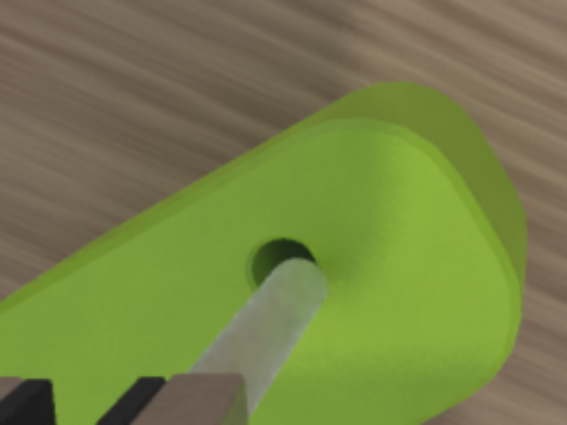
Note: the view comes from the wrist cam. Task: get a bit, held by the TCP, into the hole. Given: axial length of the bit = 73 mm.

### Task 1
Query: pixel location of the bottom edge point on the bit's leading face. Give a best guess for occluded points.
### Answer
(300, 306)
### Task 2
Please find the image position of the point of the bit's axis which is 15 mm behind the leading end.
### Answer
(257, 342)
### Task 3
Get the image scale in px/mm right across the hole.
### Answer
9.7
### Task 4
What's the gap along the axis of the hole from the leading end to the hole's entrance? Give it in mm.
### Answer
3.8 mm
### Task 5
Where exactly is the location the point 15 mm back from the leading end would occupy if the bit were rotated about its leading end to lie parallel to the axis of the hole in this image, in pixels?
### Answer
(257, 342)
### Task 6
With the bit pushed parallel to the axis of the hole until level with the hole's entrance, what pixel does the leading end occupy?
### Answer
(308, 272)
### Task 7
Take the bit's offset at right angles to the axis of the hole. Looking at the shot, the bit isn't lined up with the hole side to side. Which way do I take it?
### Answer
Left
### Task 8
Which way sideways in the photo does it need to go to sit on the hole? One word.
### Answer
left
